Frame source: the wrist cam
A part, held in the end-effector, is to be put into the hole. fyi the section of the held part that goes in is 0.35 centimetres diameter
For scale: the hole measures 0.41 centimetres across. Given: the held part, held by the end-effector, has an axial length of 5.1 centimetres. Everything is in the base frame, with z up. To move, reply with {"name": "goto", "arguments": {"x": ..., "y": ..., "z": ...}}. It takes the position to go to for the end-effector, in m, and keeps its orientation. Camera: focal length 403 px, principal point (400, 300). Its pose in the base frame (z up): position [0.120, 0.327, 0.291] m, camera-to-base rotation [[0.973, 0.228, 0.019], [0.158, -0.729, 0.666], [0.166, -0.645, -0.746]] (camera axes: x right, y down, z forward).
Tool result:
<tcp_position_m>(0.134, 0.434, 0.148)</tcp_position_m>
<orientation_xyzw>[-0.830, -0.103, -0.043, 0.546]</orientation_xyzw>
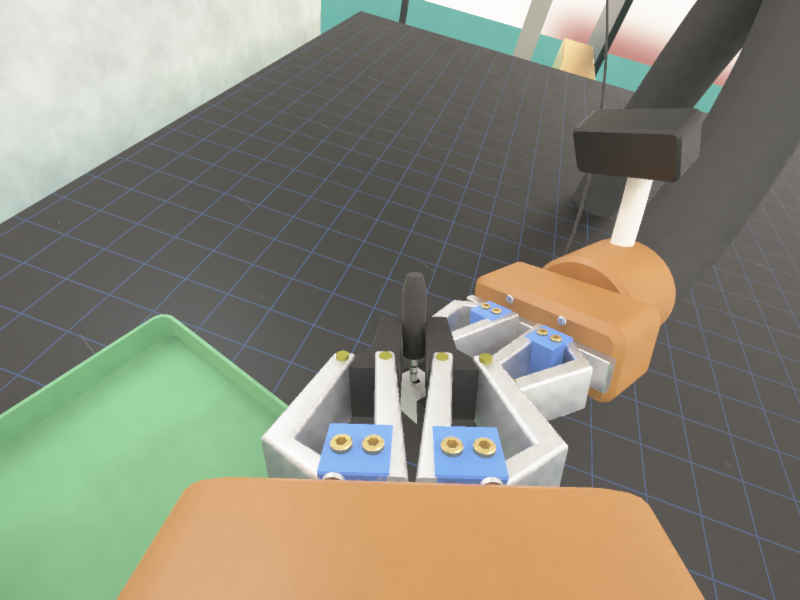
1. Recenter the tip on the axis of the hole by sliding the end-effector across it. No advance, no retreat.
{"name": "goto", "arguments": {"x": 0.135, "y": 0.434, "z": 0.148}}
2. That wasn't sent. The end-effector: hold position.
{"name": "goto", "arguments": {"x": 0.134, "y": 0.434, "z": 0.148}}
